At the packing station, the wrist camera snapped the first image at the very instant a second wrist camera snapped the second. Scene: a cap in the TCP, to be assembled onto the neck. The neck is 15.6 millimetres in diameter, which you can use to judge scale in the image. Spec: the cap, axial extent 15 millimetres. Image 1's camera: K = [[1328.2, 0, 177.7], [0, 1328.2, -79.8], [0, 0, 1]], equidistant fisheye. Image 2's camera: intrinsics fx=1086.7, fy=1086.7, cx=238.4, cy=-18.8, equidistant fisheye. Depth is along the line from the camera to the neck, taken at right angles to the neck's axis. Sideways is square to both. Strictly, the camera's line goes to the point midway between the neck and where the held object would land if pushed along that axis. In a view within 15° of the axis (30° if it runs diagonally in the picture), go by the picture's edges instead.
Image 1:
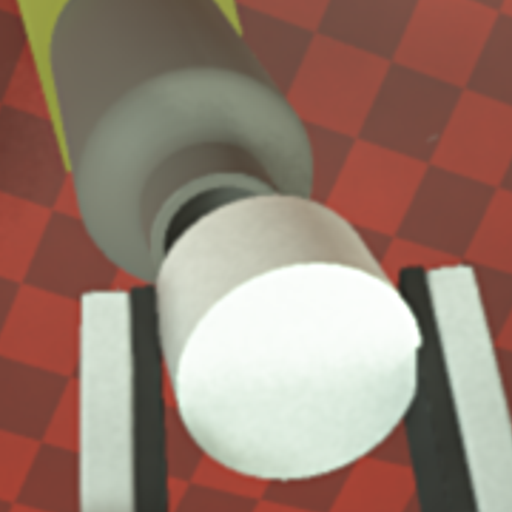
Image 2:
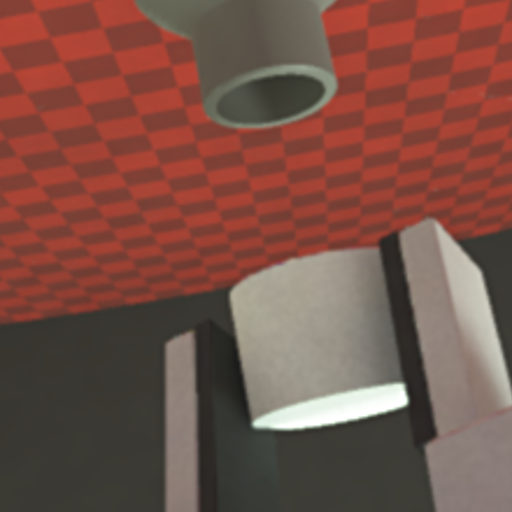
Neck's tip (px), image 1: [223, 241]
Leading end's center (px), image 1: [264, 296]
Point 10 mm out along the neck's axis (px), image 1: [241, 282]
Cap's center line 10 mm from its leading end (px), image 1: [288, 348]
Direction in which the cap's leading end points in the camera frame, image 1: [-0.15, -0.18, 0.97]
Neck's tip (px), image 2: [271, 100]
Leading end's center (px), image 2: [321, 277]
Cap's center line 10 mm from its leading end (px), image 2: [338, 364]
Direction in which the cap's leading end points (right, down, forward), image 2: [-0.17, -0.84, 0.52]
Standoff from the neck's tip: 21 mm
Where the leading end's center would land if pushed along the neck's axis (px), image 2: [286, 109]
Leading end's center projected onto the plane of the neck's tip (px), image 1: [222, 208]
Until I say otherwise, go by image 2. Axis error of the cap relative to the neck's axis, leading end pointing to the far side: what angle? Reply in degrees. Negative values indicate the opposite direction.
0
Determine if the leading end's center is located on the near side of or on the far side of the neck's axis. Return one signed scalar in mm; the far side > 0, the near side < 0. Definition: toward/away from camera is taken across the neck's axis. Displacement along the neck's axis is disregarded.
4
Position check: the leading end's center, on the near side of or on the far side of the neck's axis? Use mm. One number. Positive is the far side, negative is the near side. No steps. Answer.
4
